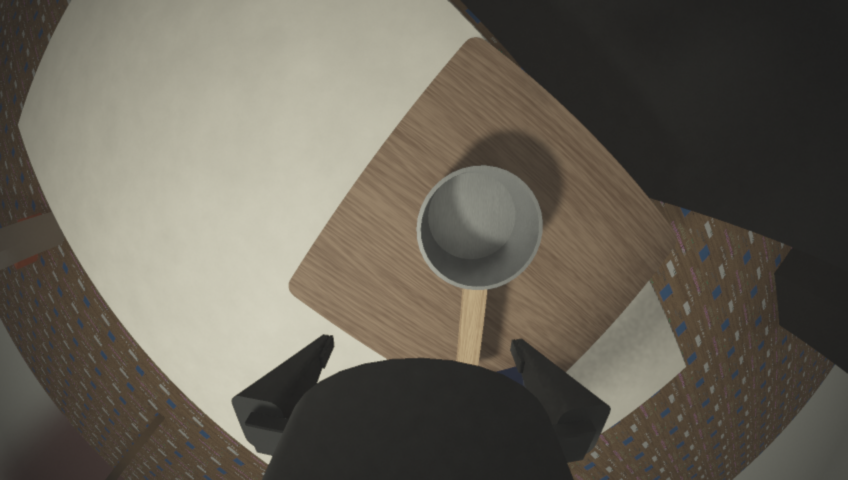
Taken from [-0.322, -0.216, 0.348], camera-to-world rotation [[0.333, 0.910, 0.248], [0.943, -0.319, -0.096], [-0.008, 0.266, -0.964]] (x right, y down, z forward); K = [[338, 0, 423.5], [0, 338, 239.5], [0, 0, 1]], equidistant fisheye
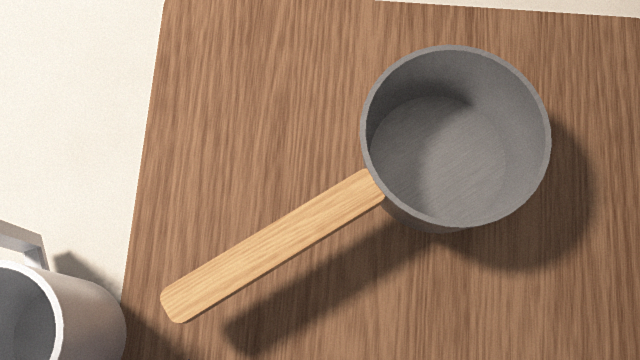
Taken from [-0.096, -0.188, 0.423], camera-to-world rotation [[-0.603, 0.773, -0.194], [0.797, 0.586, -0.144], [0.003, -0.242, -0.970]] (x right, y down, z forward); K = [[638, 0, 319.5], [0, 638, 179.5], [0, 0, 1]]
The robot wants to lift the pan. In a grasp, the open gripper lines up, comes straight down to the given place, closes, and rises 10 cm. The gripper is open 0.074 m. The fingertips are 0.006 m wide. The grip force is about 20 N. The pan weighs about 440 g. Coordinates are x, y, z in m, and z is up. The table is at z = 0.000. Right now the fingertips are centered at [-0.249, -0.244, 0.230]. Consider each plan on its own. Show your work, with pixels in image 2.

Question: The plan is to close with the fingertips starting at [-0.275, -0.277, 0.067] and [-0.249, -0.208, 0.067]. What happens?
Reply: Open fingertips: [378, 10] and [447, 106]
Their height above the table: 0.067 m
Way in: clear.
Between the pads: nothing. They close 0.003 m short of it.
Answer: The fingers miss it, and close on air.

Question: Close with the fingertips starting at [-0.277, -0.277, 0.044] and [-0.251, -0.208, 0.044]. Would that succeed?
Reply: Open fingertips: [376, 25] and [441, 117]
Their height above the table: 0.044 m
Way in: clear.
The fingers overlap it by 0.019 m from their tips.
Width at the pads: 0.004 m
Once gripped, the pads press on it about 5° from head-on.
Weight: about 440 g
Center of mass: [429, 159], 0.056 m horizontally from the middle of where it's gripped
The pads can hold that.
Answer: Yes.

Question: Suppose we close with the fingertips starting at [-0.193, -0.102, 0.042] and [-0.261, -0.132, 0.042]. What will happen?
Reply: Open fingertips: [533, 294] and [550, 175]
Their height above the table: 0.042 m
Way in: clear.
Between the pads: nothing. They close 0.006 m to the side of it.
Answer: The fingers miss it, and close on air.

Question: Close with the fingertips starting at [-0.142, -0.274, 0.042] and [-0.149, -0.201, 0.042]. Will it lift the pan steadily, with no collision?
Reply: Open fingertips: [249, 190] and [353, 253]
Their height above the table: 0.042 m
Way in: clear.
The fingers overlap it by 0.017 m from their tips.
Width at the pads: 0.028 m
Once gripped, the pads press on it about 30° from head-on.
Weight: about 440 g
Center of mass: [429, 159], 0.090 m horizontally from the middle of where it's gripped
That's more twist than the pads can resist.
Answer: No.
